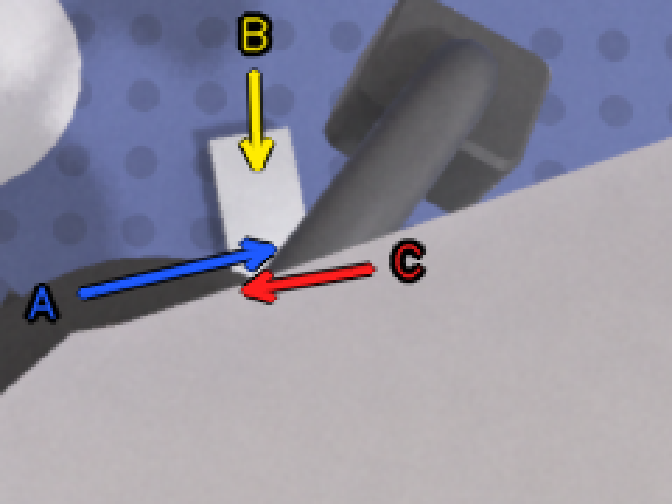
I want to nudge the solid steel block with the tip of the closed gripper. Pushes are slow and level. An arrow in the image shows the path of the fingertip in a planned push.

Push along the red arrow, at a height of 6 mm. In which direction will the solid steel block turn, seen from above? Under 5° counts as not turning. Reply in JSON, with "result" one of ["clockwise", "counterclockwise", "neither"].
{"result": "clockwise"}
